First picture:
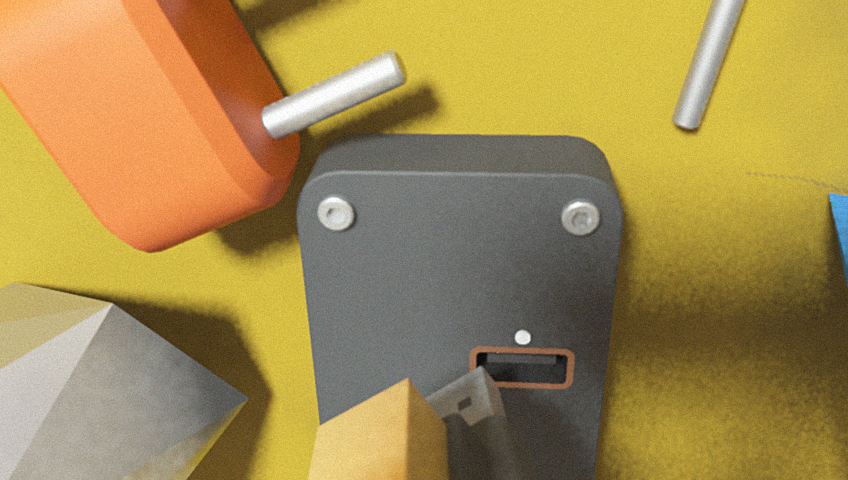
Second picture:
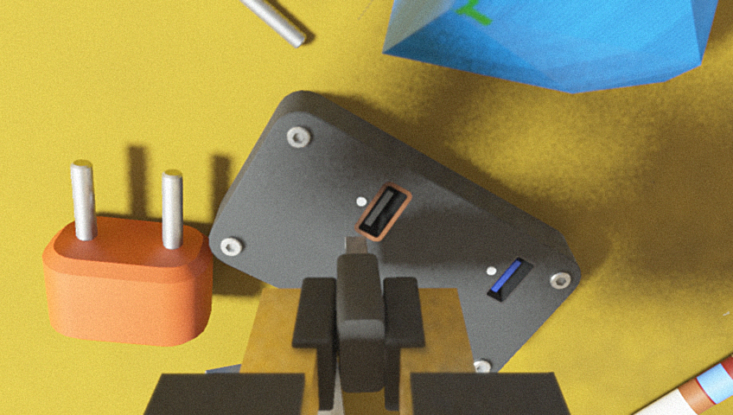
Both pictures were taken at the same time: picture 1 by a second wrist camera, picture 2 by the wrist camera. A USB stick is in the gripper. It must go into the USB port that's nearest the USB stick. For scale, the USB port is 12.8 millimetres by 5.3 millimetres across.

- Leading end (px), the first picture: [451, 398]
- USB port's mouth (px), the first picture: [521, 367]
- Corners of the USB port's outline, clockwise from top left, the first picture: [476, 351], [568, 354], [565, 384], [475, 380]
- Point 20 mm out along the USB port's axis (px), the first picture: [525, 472]
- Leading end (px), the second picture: [355, 262]
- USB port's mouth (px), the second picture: [382, 212]
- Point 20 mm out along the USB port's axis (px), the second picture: [386, 263]
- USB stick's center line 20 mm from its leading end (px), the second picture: [358, 306]
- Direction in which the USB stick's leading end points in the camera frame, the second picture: [-0.04, -0.34, 0.94]
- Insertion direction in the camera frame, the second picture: [-0.02, -0.49, 0.87]
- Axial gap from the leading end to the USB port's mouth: 8 mm
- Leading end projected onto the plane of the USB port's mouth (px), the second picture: [355, 241]
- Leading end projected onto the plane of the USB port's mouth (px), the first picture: [454, 359]
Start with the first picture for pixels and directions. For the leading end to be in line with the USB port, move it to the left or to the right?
Right
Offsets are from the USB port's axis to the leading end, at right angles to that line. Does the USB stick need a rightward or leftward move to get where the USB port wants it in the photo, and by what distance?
Rightward, 9 mm
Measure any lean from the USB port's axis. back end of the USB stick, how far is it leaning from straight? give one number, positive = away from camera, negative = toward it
-4°
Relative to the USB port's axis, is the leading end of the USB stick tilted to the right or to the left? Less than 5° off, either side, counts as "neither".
Left
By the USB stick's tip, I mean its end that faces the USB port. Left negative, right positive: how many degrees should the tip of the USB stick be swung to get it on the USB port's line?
9°
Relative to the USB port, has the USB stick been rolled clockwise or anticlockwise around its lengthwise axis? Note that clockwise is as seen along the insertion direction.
Anticlockwise
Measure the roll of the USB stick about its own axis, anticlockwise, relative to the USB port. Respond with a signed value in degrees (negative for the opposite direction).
32
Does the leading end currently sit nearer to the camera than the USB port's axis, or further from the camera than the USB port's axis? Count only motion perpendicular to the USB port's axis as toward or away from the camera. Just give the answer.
Nearer
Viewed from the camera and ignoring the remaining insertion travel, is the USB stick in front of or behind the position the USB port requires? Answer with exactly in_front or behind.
in_front
